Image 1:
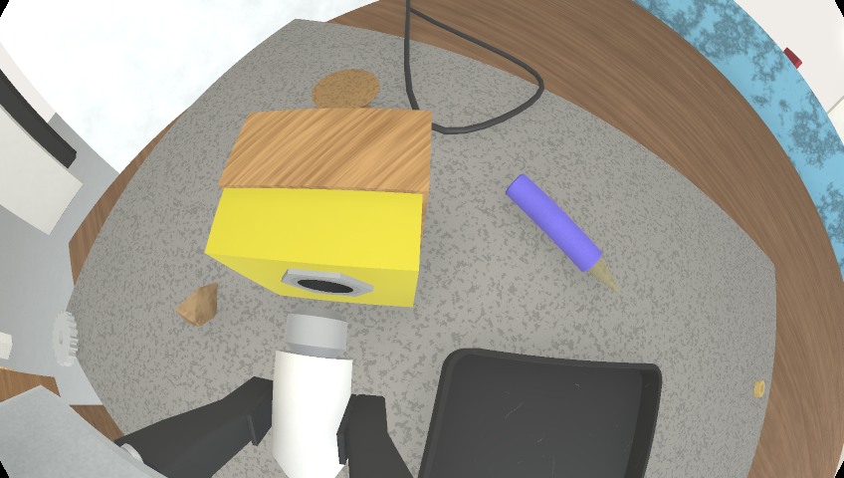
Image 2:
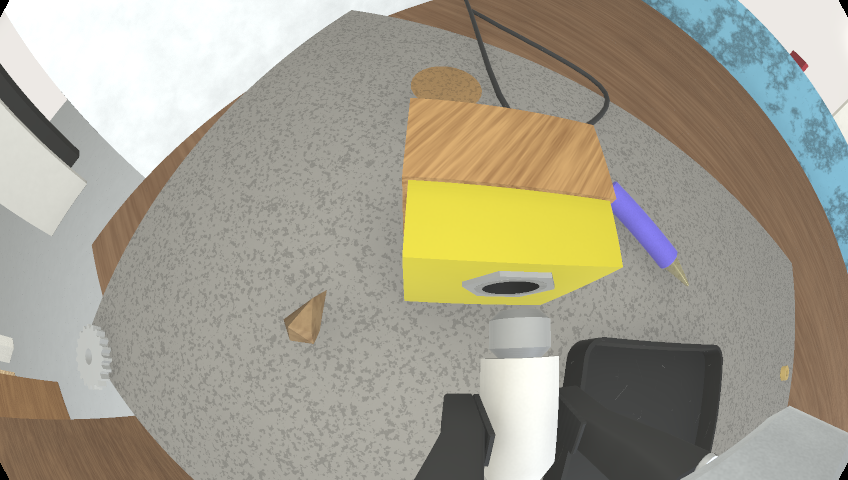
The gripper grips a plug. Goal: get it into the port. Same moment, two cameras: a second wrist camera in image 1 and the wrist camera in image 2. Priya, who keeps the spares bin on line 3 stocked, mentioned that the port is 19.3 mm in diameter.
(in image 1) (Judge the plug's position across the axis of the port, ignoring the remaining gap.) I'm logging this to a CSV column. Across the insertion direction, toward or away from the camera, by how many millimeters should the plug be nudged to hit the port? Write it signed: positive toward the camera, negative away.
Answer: -5.8
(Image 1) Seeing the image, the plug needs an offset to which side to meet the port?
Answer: The right
